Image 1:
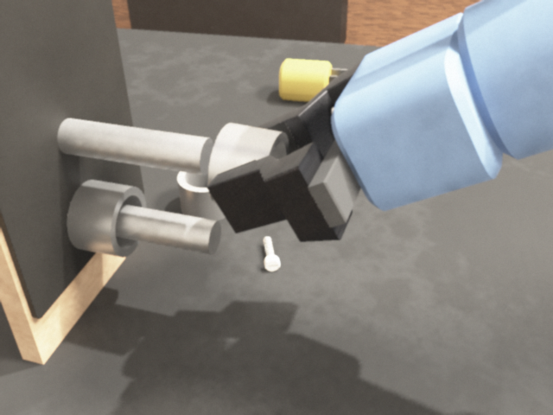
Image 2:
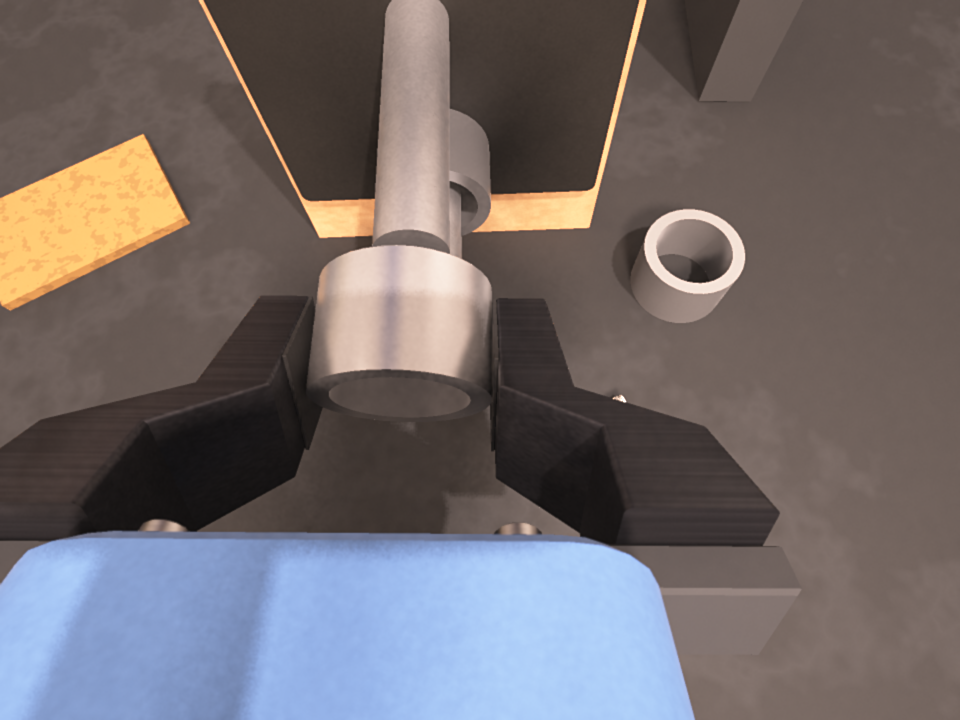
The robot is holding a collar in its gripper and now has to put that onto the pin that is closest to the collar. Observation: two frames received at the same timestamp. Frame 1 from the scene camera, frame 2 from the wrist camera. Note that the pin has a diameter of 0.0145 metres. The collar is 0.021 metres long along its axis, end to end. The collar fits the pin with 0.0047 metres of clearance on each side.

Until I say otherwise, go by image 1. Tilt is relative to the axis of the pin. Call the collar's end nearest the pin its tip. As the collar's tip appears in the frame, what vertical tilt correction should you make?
Tip tilted down
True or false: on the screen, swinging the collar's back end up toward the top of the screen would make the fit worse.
False
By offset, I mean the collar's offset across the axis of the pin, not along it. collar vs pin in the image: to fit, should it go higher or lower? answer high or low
high
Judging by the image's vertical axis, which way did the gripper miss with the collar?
Down
